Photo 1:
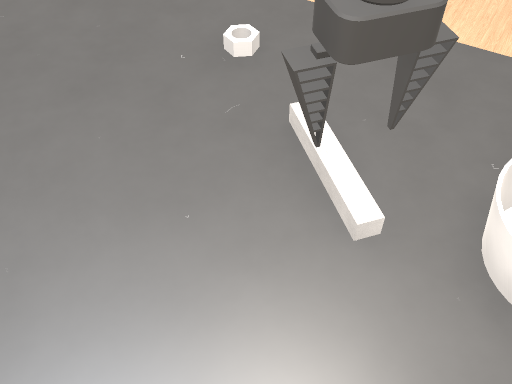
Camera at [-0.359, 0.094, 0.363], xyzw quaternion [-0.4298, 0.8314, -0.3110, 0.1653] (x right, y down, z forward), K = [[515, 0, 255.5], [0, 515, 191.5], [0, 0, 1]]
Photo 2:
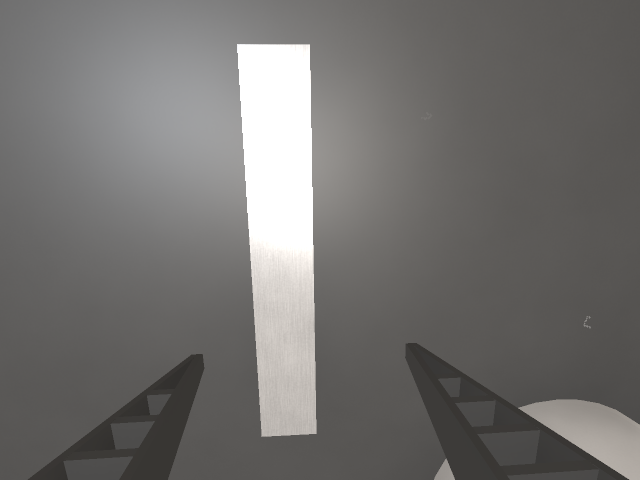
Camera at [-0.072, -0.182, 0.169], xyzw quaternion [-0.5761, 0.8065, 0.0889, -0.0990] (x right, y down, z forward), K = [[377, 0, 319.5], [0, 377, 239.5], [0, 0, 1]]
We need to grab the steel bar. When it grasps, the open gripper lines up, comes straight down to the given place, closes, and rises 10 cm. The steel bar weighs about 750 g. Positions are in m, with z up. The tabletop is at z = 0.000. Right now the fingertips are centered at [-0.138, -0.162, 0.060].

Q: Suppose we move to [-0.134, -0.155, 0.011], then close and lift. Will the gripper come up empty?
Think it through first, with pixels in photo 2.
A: Open fingertips: [211, 296] and [358, 290]
Their height above the table: 0.011 m
Way in: clear.
The fingers overlap it by 0.012 m from their tips.
Width at the pads: 0.024 m
Once gripped, the pads press on it head-on.
Weight: about 750 g
Center of mass: [283, 258], 0.017 m horizontally from the middle of where it's gripped
The pads can hold that.
Answer: No.

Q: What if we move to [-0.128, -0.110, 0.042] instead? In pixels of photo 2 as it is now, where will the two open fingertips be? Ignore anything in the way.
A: [68, 356] and [250, 347]

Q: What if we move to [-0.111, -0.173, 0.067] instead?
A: [196, 287] and [424, 277]

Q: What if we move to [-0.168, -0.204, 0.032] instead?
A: [344, 352] and [500, 344]

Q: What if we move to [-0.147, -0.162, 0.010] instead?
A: [237, 315] and [380, 308]

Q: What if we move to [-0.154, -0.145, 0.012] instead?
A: [208, 343] and [351, 335]

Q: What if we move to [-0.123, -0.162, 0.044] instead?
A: [198, 301] and [382, 293]
